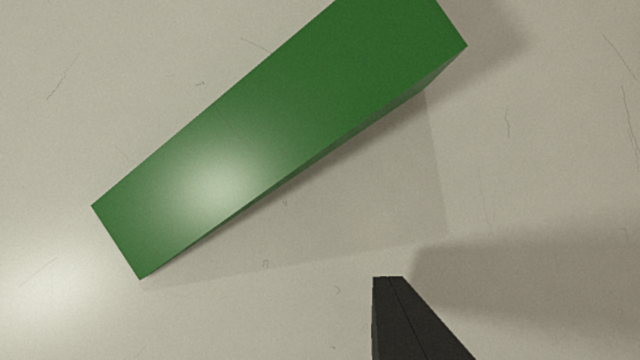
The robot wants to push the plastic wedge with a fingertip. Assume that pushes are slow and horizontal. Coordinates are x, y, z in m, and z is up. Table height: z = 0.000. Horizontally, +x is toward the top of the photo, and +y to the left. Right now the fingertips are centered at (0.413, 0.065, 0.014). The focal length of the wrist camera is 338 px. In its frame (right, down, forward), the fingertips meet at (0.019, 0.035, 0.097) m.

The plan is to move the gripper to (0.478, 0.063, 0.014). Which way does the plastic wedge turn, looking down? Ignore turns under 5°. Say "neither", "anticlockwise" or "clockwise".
anticlockwise
